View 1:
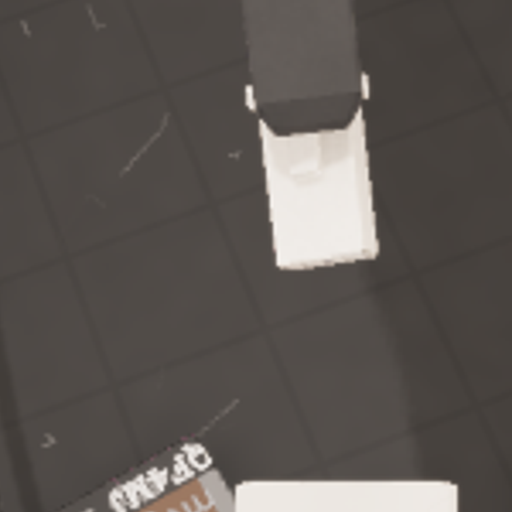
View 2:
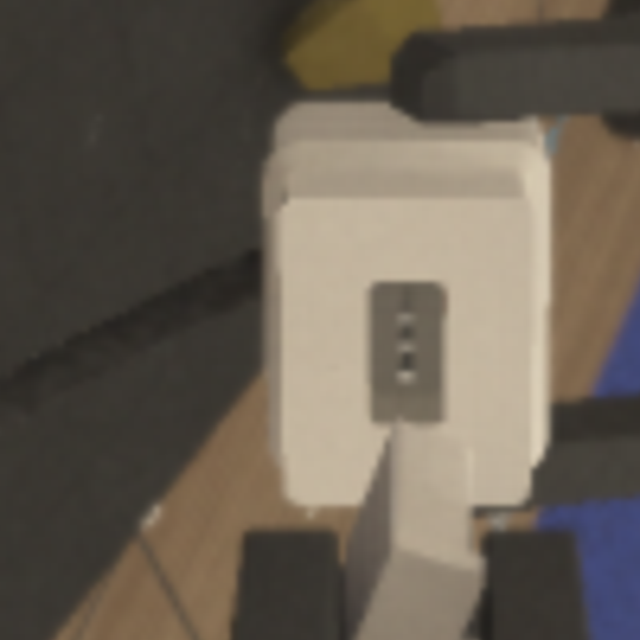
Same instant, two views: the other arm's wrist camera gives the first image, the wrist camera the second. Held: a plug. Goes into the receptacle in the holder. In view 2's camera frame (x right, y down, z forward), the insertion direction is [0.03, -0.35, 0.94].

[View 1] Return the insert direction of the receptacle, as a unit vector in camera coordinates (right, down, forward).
[0.00, 1.00, 0.09]

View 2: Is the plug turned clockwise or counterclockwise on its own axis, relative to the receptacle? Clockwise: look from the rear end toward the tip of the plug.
Clockwise

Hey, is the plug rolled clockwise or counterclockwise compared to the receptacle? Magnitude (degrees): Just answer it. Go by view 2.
20° clockwise

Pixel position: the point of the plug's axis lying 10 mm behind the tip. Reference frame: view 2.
[405, 580]

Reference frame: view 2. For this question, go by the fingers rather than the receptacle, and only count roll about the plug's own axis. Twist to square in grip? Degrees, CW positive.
-20°

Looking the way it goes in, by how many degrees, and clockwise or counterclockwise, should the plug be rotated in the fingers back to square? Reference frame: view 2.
It should be rotated 20° counterclockwise back to square.

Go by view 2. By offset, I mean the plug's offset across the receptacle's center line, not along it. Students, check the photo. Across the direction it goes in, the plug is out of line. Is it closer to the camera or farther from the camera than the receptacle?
Farther

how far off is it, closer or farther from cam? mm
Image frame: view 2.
farther, 1.8 mm

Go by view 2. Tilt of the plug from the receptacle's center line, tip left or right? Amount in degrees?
0°

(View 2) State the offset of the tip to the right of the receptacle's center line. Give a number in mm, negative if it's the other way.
0.0

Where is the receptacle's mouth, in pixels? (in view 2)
[406, 354]

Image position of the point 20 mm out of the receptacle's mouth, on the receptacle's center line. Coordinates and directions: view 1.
[346, 276]

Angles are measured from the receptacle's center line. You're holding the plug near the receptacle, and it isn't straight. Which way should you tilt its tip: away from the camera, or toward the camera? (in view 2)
away

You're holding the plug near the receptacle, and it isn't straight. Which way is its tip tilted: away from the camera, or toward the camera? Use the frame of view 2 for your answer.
toward

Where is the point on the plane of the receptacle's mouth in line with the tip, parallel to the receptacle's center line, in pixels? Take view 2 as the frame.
[406, 381]

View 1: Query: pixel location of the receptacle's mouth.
[346, 484]

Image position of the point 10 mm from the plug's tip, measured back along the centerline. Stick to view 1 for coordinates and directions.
[315, 156]

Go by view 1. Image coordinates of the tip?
[327, 262]

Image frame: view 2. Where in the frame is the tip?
[406, 495]

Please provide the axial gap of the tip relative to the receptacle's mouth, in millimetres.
21.4

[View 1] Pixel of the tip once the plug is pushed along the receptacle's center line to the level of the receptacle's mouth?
[328, 484]
